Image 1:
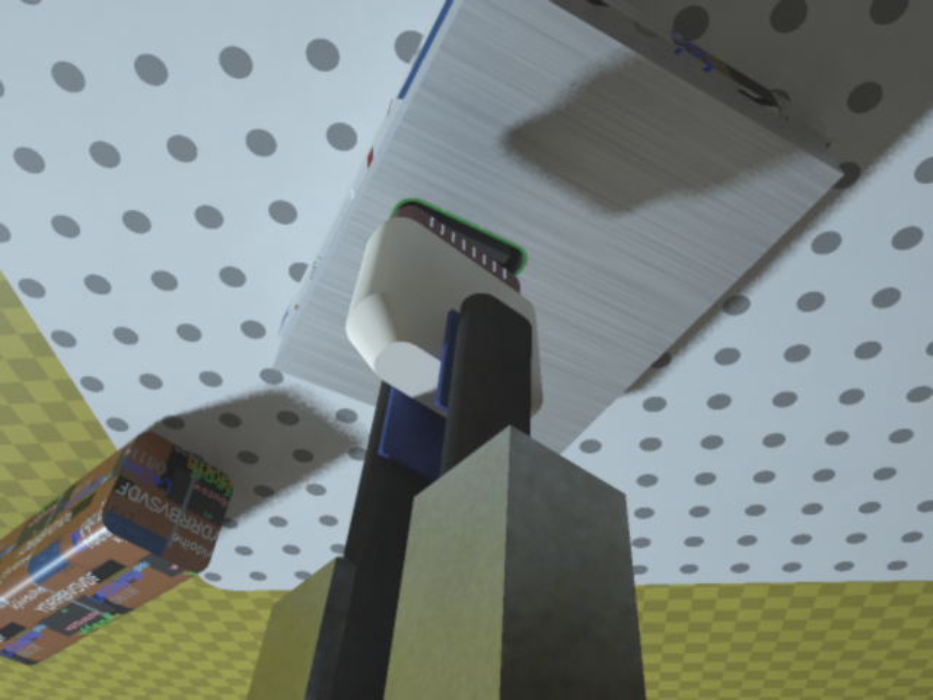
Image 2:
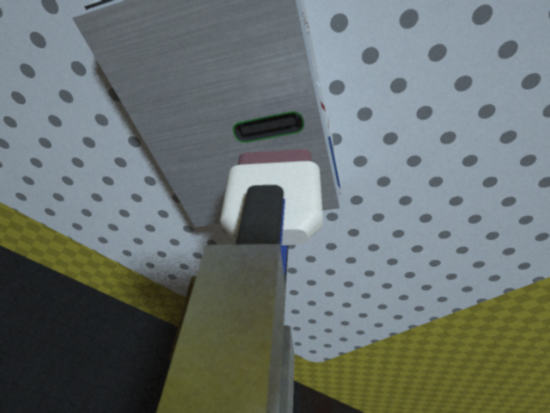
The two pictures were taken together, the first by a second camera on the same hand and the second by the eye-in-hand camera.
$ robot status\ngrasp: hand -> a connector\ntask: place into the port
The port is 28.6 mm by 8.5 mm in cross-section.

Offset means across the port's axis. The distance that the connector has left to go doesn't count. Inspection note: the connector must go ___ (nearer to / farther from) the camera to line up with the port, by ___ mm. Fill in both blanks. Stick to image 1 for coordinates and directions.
Farther from, 6.7 mm

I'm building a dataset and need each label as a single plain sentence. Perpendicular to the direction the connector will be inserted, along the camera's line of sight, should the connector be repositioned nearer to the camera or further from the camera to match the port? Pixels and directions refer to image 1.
It should be repositioned further from the camera.

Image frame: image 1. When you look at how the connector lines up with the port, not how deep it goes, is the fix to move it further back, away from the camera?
Yes

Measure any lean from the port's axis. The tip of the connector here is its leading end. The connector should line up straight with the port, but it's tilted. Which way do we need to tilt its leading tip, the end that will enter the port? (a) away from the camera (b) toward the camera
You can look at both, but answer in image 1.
b

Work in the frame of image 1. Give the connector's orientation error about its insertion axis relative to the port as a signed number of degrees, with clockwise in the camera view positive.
10°

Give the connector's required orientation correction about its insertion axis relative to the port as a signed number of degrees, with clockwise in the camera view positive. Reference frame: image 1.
-10°

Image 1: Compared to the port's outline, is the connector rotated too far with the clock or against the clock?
with
